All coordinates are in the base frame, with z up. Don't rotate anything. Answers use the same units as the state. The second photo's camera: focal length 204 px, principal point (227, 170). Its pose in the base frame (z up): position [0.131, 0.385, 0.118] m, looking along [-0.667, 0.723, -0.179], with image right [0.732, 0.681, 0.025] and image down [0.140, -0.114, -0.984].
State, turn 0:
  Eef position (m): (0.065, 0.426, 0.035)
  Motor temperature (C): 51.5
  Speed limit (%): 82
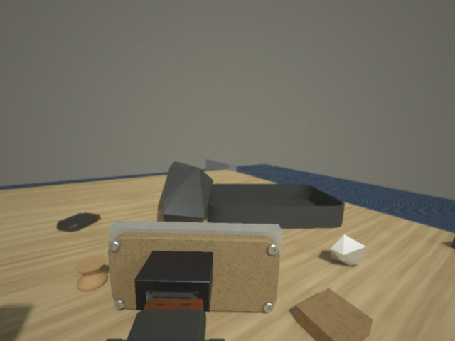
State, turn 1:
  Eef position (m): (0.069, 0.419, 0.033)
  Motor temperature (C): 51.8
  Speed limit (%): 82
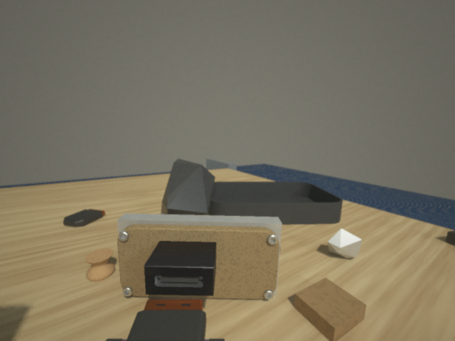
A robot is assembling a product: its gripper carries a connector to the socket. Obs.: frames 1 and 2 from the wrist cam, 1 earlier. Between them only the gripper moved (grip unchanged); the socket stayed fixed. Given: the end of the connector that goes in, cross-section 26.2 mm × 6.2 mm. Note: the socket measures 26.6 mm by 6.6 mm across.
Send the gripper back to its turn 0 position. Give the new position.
(0.065, 0.426, 0.035)
